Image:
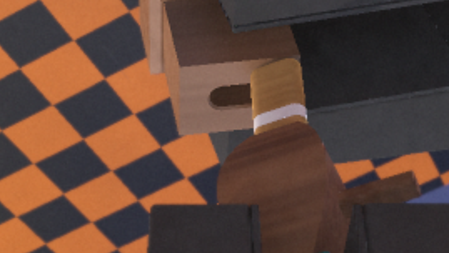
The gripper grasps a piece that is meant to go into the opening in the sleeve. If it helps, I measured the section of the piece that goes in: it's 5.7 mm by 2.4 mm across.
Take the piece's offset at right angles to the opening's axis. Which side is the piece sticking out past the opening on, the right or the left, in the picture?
right
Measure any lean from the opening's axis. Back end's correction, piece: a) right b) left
a
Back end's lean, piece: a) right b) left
b
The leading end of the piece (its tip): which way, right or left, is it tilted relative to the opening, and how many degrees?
Right, 8°
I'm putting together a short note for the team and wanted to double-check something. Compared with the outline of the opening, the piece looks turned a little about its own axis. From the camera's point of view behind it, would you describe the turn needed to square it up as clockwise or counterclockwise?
Clockwise
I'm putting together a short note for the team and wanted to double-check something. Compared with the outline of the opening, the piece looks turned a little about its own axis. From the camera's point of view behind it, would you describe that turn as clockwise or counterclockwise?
Counterclockwise
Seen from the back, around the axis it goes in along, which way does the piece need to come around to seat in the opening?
Clockwise
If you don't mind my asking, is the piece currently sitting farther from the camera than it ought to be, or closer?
closer
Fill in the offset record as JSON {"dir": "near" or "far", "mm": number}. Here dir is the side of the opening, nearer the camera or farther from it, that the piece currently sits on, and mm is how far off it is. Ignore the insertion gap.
{"dir": "near", "mm": 2.4}
